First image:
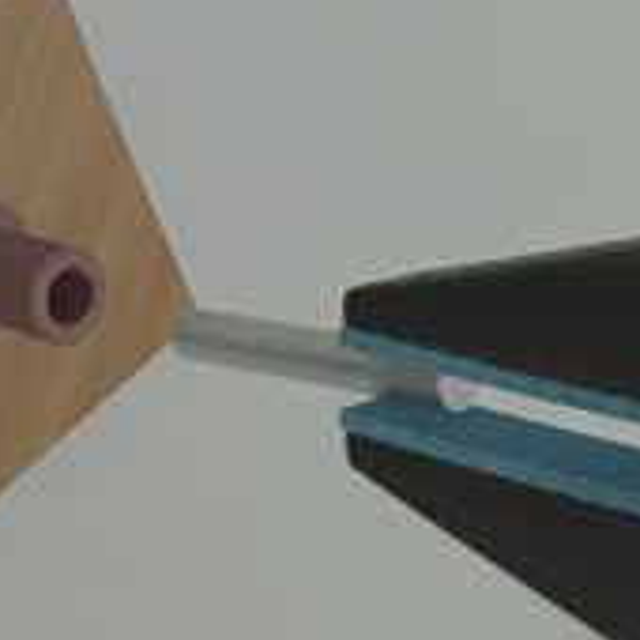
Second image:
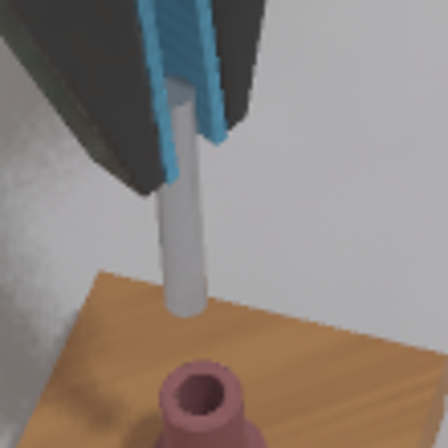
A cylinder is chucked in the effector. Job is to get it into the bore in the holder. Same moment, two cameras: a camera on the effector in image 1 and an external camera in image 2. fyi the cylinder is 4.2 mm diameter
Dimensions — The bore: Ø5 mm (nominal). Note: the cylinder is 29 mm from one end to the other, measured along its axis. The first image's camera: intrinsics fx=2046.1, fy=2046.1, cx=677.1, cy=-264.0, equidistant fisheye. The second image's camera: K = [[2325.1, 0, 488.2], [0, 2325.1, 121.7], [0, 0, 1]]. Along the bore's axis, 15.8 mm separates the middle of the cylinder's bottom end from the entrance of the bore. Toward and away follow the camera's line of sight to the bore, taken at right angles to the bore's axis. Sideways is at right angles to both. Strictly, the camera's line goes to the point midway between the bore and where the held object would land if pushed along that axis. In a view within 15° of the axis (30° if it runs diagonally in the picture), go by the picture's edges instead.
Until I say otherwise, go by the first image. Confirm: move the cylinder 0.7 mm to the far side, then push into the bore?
No. Tilt the cylinder's rear end 4° toward the bottom of the picture and 4° to the far side, pivoting on its leading end. Then make that move, and slide it straight in.
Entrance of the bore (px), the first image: [71, 297]
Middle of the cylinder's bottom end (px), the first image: [192, 333]
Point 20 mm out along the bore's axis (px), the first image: [235, 346]
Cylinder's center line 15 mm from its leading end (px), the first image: [323, 357]
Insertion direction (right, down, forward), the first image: [-0.83, 0.00, 0.56]
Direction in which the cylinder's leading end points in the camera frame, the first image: [-0.80, 0.09, 0.60]
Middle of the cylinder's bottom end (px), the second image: [186, 300]
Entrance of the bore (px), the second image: [200, 393]
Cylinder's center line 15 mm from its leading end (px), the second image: [178, 195]
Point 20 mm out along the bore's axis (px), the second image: [185, 280]
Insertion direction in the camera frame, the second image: [-0.02, 0.63, 0.78]
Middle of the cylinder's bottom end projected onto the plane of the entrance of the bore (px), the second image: [198, 388]
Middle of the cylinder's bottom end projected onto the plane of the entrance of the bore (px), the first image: [65, 295]
